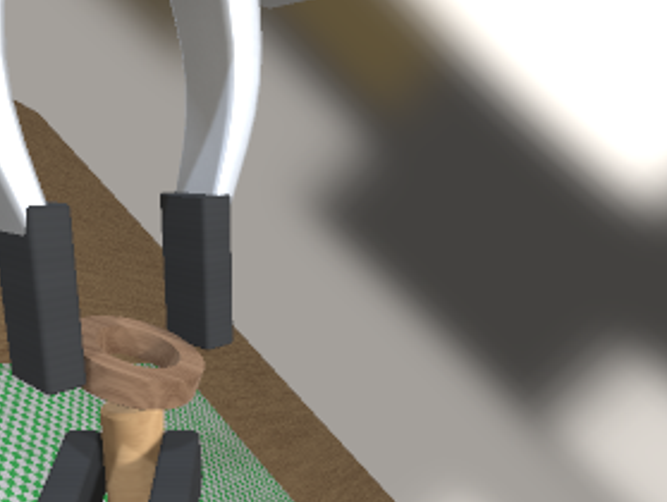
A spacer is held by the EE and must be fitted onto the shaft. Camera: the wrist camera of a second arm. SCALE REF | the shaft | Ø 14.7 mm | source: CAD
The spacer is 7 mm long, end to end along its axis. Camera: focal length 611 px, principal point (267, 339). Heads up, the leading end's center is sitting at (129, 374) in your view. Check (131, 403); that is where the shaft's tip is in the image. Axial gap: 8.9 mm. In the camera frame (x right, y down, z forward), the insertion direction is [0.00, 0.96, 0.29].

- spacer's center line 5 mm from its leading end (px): (135, 354)
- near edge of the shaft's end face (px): (132, 413)
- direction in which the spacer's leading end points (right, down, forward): [-0.34, 0.88, 0.32]
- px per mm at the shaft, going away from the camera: 1.6
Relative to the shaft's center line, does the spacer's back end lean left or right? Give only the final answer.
right
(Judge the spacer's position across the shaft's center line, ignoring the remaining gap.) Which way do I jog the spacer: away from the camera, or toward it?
away
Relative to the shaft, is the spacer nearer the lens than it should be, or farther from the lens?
Nearer
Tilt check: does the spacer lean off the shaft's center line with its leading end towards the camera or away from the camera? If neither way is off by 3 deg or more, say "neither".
away
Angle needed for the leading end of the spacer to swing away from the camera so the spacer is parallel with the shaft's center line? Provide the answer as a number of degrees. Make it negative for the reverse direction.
-8
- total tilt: 20 deg
